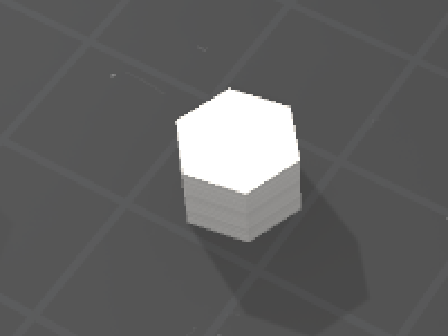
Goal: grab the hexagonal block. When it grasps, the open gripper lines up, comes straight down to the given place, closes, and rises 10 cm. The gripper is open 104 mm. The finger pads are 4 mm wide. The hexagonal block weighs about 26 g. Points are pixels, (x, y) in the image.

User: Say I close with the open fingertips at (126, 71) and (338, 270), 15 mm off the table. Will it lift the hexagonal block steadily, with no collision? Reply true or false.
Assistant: true
